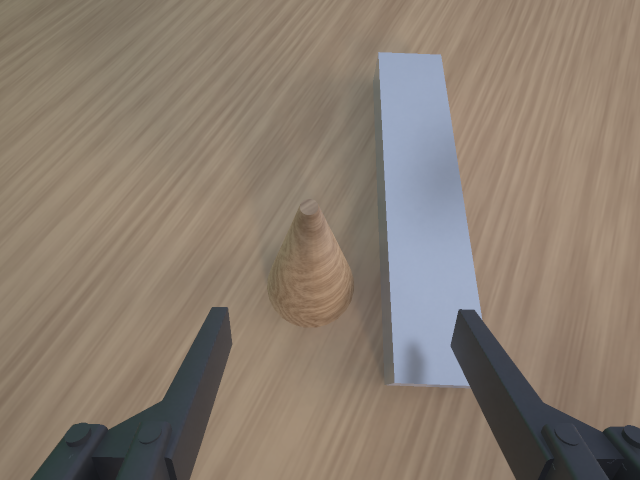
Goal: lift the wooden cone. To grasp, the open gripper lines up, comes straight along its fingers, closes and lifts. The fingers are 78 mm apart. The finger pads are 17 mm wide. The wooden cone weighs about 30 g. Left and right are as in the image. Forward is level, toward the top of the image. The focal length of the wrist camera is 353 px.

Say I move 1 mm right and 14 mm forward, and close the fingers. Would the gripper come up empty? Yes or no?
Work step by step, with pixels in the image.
Open fingertips: [237, 288] and [450, 290]
Their height above the table: 53 mm
Way in: clear.
Between the pads: nothing. They close 6 mm short of it.
Answer: Yes
